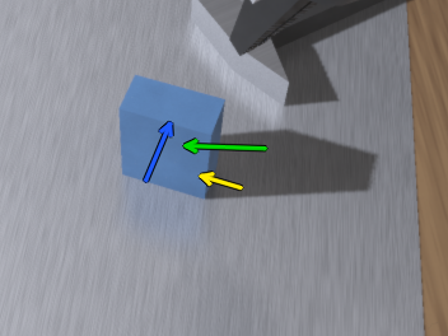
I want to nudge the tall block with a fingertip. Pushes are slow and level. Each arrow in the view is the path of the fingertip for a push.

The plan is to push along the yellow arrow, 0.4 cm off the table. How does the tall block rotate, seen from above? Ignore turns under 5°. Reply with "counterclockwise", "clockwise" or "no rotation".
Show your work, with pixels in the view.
The push goes from [240, 187] to [201, 176].
In the view, it goes mostly left.
The center of mass is at [170, 139]. Projected to the push's height, it's at [169, 166].
The push's line passes through the center of mass.
Pushing left, through the center of mass, slides it with almost no turn.
Answer: no rotation
